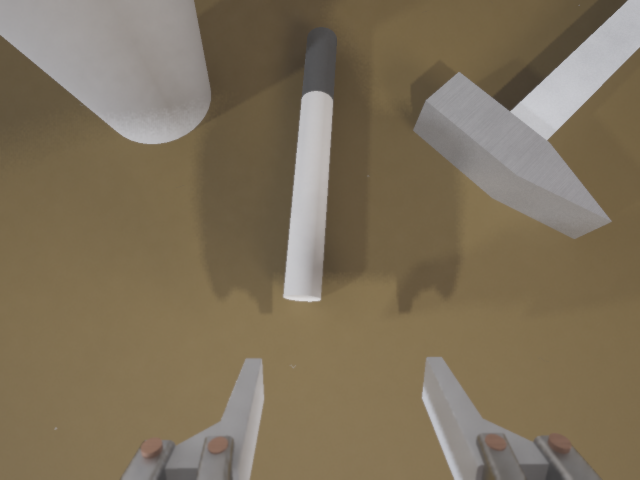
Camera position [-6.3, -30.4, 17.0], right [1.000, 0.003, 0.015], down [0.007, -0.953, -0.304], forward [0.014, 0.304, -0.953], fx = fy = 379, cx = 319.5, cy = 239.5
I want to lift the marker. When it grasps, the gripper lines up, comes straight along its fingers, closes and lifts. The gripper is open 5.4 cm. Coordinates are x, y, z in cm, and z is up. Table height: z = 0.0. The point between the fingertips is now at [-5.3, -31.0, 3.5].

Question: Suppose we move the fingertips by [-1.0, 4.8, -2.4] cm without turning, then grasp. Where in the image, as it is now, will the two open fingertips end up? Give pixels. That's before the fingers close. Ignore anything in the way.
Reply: [251, 259] and [375, 258]

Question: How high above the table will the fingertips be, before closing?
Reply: 1.1 cm

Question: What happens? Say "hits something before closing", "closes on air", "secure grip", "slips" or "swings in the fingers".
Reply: secure grip
